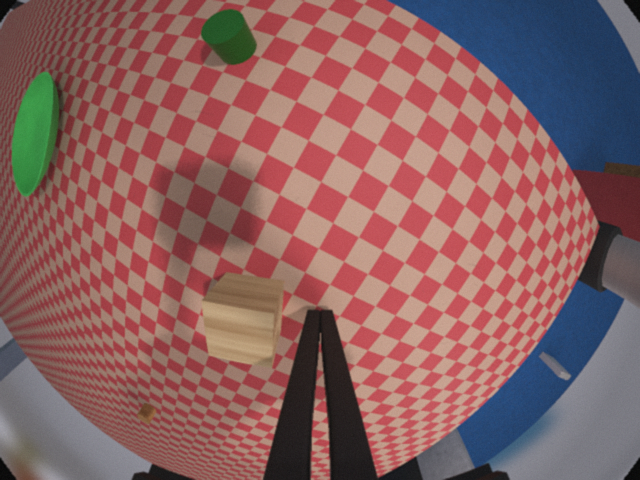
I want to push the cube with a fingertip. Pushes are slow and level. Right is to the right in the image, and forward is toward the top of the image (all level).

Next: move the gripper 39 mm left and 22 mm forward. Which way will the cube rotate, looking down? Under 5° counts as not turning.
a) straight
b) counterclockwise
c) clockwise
b

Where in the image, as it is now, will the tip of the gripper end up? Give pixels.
(260, 287)

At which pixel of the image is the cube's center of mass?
(246, 318)

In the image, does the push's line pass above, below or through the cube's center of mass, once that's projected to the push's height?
Above it

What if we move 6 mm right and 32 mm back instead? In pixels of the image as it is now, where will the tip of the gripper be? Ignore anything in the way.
(328, 351)

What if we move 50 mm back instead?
(320, 368)

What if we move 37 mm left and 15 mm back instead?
(267, 333)

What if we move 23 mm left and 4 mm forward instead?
(285, 312)
